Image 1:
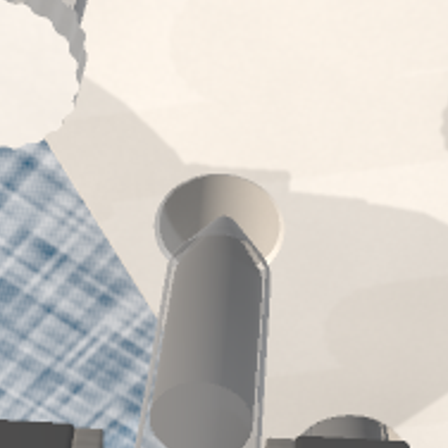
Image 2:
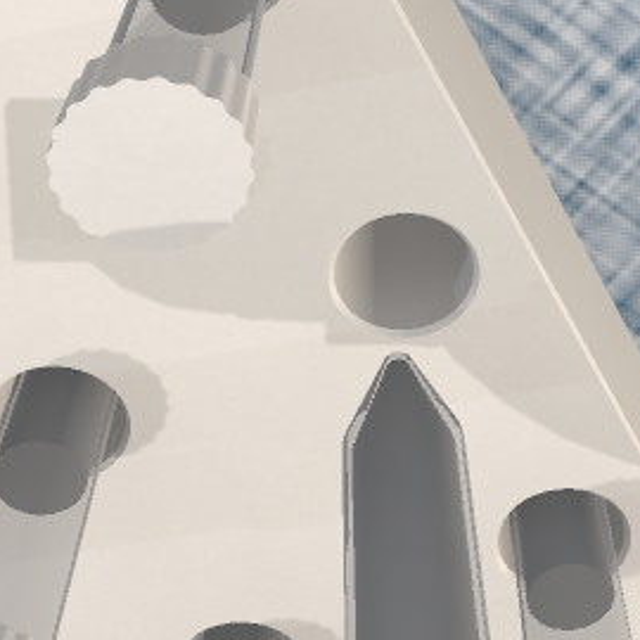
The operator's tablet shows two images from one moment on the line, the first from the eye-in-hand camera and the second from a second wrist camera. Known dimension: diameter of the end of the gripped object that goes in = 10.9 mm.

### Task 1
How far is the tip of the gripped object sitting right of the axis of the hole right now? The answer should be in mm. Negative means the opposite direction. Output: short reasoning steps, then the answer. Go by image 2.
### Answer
Tip at (397, 362), hole at (404, 276)
Gap along the axis ≈ 6.4 mm
Pushed straight in, it lands at (396, 315)
Its miss has a component of 8.3 px left
Scale that way ≈ 10.01 px/mm
Offset = 8.3 / 10.01 = 0.8 mm
Answer: -0.8

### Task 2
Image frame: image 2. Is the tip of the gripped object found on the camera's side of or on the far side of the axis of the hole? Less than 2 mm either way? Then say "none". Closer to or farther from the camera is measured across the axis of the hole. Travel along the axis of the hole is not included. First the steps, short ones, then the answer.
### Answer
Image 2: tip at (397, 362), hole at (404, 276)
Image 1: tip at (224, 226), hole at (219, 229)
Let g be the gap along the axis, d the offset away from image 2's camera, and s the offset to the right in image 2
s ≈ -0.8 mm
In image 2 it looks 7.7 mm out along the axis: 0.64 g + 0.77 d = 7.7
In image 1 it looks -0.4 mm out along the axis: 0.55 g - 0.83 d + 0.05 s = -0.4
Solving: g = 6.4 mm, d = 4.7 mm
Answer: Far side

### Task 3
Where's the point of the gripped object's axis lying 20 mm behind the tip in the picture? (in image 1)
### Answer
(211, 339)

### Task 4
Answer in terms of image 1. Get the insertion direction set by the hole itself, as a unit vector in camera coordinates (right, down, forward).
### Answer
[0.05, -0.56, 0.83]

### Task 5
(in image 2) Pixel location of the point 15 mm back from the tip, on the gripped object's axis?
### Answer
(407, 495)

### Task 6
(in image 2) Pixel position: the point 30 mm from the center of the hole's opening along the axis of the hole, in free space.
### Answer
(411, 542)

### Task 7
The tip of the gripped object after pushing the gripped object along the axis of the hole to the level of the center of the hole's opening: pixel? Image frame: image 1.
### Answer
(226, 195)
